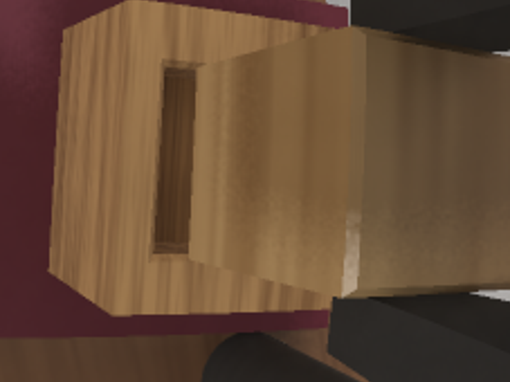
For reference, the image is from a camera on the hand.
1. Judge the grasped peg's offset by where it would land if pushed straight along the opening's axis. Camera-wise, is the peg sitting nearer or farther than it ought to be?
nearer
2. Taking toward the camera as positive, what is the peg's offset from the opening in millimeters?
4 mm
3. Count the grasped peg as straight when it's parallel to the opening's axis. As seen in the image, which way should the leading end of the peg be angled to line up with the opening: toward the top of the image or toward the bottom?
top
